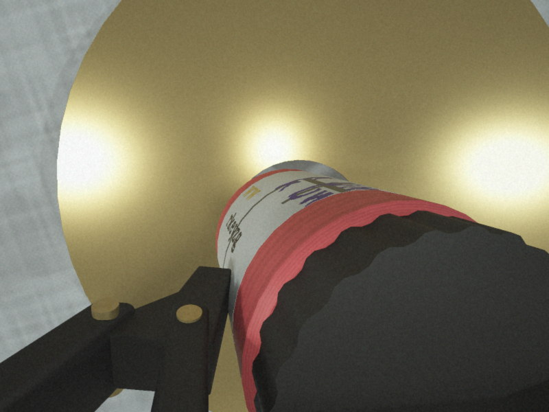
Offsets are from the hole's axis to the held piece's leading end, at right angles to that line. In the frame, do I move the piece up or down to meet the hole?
up
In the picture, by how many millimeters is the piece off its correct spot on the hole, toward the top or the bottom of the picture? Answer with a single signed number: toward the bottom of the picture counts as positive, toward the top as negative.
+2 mm
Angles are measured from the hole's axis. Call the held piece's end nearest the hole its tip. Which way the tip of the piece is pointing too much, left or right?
It points too much to the left.
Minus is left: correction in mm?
6 mm
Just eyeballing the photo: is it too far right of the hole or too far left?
It's too far left.
